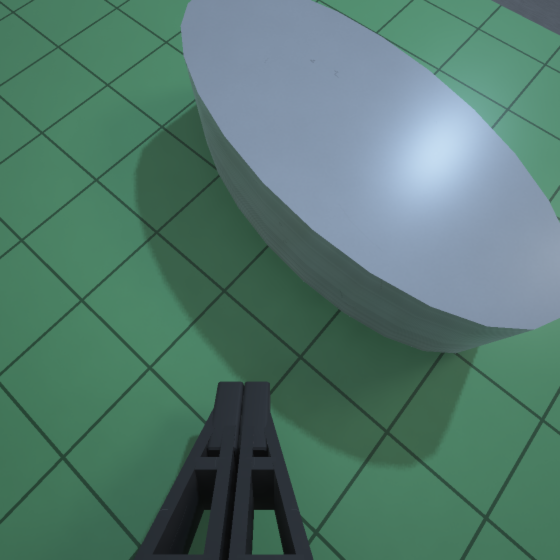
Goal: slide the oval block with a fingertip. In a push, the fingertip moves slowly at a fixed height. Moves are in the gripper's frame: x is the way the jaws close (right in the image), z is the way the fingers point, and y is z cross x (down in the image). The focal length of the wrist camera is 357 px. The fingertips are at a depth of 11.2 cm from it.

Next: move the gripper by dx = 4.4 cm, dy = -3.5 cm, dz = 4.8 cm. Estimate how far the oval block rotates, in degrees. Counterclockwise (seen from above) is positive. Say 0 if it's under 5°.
19

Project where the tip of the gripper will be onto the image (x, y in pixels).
(368, 232)

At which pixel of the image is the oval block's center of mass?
(340, 165)

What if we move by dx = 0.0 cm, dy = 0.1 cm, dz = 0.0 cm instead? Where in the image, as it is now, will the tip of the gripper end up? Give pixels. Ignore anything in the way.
(245, 402)

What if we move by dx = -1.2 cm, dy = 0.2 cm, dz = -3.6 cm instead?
(182, 534)

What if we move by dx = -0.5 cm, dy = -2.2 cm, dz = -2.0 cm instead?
(213, 411)
